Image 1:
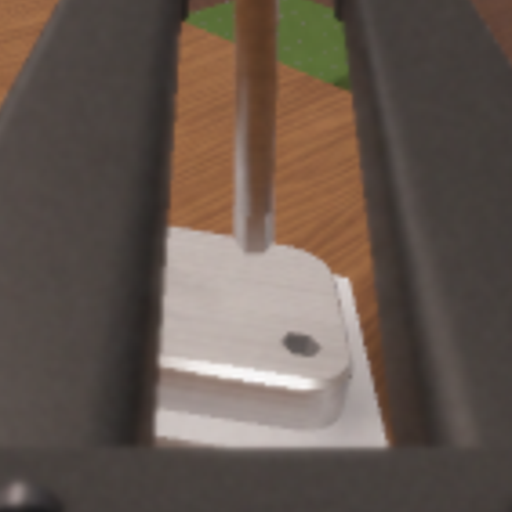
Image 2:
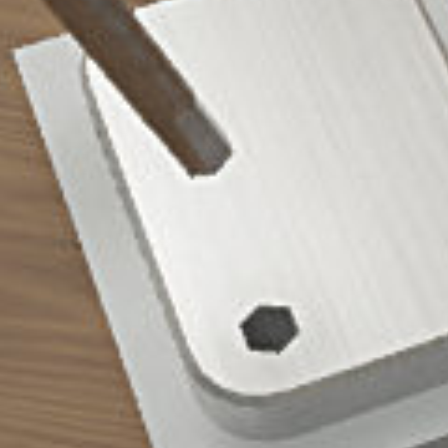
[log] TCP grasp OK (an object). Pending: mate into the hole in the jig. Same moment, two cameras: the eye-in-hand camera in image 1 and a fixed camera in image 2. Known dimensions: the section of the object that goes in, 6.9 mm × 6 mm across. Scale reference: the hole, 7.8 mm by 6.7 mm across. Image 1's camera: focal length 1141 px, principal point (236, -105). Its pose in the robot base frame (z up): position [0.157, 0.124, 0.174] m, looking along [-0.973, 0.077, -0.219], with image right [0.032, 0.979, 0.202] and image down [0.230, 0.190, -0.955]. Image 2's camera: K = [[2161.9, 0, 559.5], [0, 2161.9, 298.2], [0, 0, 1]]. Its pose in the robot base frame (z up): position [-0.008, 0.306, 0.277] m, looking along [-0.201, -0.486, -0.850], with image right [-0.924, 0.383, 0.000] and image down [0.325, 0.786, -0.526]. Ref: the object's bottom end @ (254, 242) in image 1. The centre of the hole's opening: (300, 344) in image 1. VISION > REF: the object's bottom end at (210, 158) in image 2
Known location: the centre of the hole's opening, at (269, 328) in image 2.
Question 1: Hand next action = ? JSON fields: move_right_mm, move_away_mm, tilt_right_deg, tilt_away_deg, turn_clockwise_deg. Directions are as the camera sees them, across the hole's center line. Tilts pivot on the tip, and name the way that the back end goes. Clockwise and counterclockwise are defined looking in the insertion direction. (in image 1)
{"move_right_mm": 12.5, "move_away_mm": 3.2, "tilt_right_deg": 8, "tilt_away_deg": 20, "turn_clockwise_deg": 0}
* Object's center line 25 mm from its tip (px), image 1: (255, 139)
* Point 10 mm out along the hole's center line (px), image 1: (312, 297)
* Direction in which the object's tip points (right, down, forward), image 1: [0.00, 0.86, 0.52]
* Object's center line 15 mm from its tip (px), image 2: (146, 78)
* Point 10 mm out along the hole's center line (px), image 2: (259, 285)
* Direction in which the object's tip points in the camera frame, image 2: [0.36, 0.55, 0.75]
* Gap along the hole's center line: 19.3 mm
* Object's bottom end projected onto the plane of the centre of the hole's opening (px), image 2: (232, 248)
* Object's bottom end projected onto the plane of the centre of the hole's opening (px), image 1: (232, 335)

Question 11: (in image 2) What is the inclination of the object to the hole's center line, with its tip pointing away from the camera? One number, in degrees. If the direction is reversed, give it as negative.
-10

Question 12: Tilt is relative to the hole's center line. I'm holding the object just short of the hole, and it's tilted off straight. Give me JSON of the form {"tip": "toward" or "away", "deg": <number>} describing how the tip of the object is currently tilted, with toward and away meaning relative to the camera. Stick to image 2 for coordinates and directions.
{"tip": "toward", "deg": 10}
